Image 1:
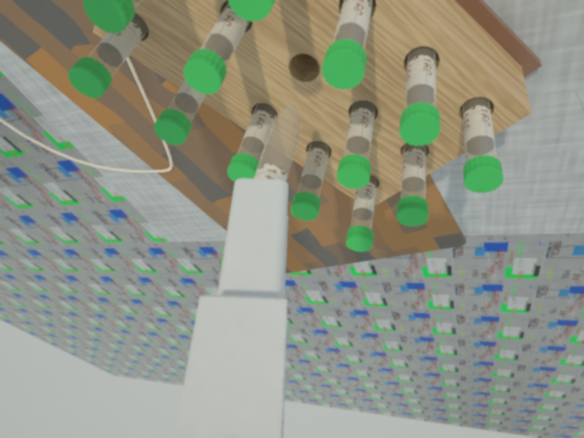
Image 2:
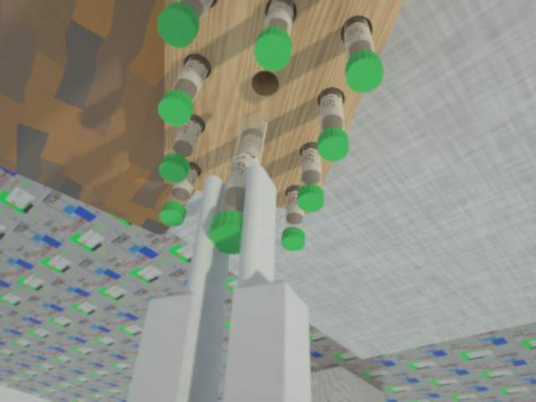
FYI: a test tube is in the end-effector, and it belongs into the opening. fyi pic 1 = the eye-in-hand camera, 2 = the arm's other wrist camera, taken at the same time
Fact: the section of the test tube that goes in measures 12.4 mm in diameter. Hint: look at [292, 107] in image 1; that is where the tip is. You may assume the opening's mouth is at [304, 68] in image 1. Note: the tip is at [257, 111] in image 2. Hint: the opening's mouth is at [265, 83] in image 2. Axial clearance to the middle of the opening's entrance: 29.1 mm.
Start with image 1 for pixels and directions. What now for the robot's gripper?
It's lined up and straight, so push it straight in.
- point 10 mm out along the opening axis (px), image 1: [300, 80]
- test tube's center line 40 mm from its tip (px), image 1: [273, 170]
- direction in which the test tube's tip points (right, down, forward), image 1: [0.20, -0.80, 0.57]
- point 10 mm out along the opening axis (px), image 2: [263, 92]
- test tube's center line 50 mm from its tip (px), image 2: [243, 175]
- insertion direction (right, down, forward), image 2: [0.10, -0.71, 0.70]
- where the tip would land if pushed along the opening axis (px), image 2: [263, 84]
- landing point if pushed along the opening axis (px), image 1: [304, 70]
